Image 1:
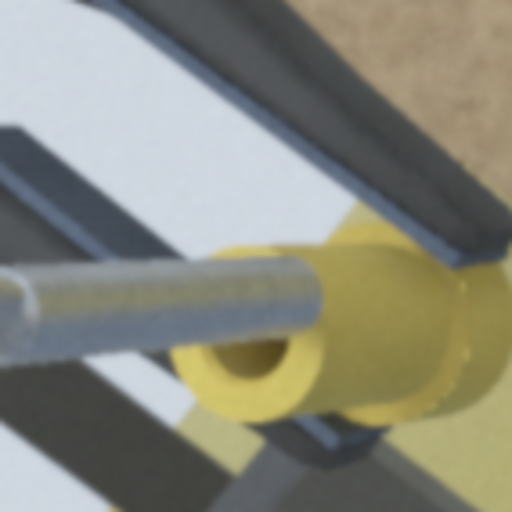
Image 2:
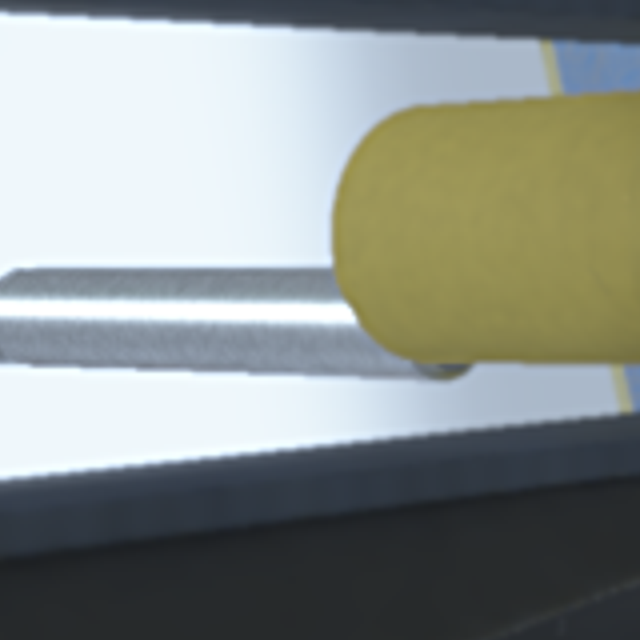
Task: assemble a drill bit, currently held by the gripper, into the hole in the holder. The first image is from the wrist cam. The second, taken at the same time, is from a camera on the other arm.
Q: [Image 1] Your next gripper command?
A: Move the drill bit 2.2 mm toward the bottom of the picture and 3.7 mm to the far side. Then push it straight in.
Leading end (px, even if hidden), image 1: [290, 296]
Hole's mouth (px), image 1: [245, 333]
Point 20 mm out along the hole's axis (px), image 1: [67, 347]
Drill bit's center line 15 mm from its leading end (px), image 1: [161, 305]
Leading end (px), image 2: [454, 324]
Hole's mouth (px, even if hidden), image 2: [434, 233]
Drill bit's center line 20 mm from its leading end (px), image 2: [169, 319]
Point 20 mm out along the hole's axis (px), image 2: [148, 241]
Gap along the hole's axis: 0.4 mm
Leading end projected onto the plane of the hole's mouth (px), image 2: [461, 324]
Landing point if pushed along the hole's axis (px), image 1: [293, 295]
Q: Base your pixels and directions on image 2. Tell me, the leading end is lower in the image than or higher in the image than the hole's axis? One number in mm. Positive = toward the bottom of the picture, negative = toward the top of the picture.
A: 4.0
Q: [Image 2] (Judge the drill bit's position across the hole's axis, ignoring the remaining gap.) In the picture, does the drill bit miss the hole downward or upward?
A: It misses downward in the picture.
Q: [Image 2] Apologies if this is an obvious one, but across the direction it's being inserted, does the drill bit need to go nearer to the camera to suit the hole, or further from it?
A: nearer
